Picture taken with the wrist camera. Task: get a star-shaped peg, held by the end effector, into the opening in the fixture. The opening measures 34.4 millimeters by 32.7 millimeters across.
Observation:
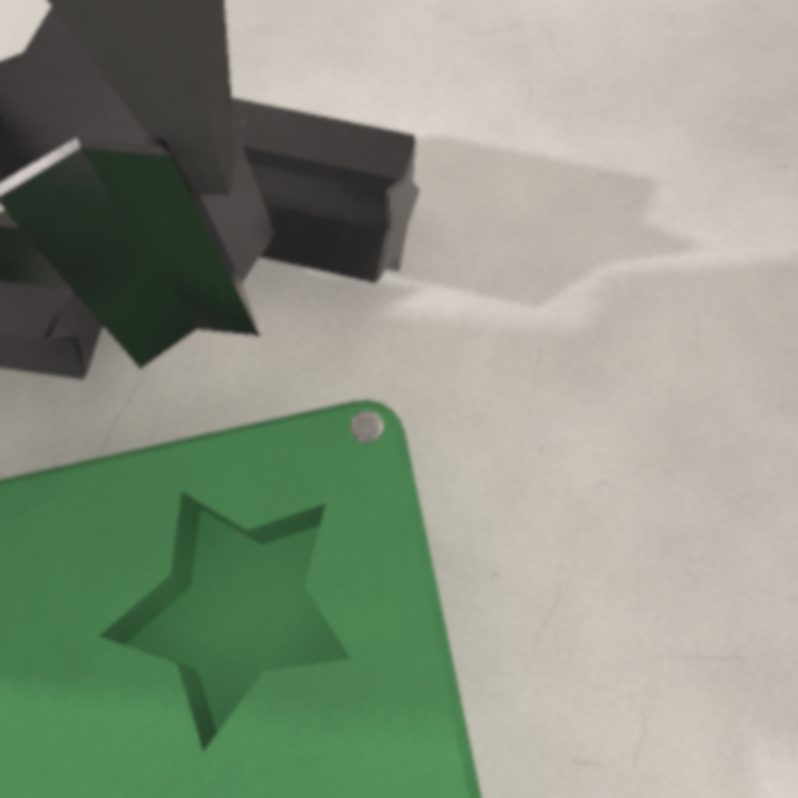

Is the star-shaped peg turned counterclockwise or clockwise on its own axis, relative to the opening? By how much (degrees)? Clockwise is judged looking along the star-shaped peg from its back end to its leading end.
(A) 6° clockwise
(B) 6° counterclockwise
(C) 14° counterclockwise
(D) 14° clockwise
D
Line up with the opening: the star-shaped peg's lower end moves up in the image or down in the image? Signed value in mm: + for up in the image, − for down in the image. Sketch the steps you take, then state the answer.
Leading end at (189, 284), opening at (232, 603)
Gap along the axis ≈ 13.3 mm
Pushed straight in, it lands at (212, 323)
Its miss has a component of 281.4 px up in the image
Scale that way ≈ 6.64 px/mm
Offset = 281.4 / 6.64 = 42.4 mm
=> -42.4
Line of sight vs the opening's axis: 16°
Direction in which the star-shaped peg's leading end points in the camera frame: [0.00, 0.48, 0.88]
